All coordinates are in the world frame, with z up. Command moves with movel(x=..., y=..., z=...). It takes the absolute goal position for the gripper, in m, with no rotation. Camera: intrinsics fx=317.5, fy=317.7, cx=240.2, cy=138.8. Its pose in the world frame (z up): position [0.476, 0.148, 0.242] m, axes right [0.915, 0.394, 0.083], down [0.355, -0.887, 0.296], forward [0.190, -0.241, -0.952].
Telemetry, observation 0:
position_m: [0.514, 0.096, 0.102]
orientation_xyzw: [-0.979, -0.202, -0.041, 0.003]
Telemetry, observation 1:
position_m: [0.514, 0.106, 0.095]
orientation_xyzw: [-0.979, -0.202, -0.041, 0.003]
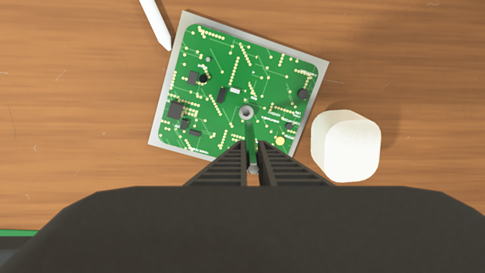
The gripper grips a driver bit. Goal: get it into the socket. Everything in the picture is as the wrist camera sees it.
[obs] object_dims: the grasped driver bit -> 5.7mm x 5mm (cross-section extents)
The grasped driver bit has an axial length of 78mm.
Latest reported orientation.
[-0.979, -0.202, -0.041, 0.003]
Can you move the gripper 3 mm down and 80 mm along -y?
movel(x=0.514, y=0.026, z=0.092)
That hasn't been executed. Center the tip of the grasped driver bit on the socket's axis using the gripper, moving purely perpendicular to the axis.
movel(x=0.513, y=0.109, z=0.095)
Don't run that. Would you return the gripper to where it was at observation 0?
movel(x=0.514, y=0.096, z=0.102)
